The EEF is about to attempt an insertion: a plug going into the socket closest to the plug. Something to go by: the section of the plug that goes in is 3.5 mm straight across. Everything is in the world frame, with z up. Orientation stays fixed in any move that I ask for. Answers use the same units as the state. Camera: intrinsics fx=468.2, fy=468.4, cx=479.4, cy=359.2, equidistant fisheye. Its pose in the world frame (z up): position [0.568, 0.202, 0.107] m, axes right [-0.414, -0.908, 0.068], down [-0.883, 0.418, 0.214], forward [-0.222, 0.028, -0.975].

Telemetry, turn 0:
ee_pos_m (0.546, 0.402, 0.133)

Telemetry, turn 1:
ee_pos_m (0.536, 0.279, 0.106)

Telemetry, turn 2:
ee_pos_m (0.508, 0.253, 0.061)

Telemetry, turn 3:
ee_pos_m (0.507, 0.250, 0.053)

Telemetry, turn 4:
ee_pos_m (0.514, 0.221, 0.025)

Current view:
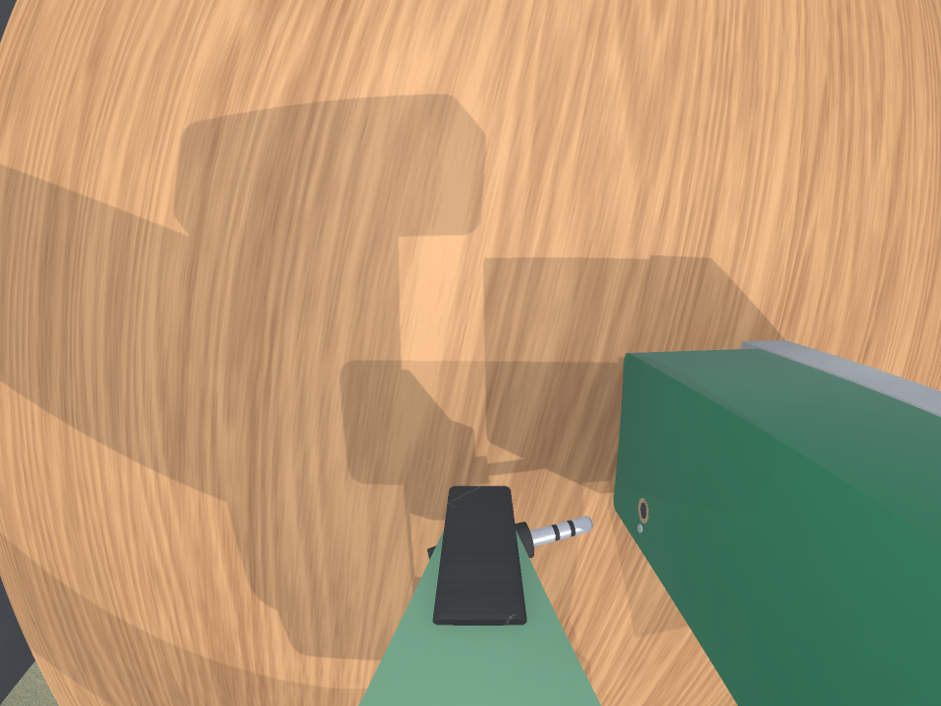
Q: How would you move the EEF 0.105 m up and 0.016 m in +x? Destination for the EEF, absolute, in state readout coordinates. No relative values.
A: (0.530, 0.221, 0.130)

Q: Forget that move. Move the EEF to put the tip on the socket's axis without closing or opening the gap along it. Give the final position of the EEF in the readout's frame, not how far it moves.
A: (0.515, 0.221, 0.024)
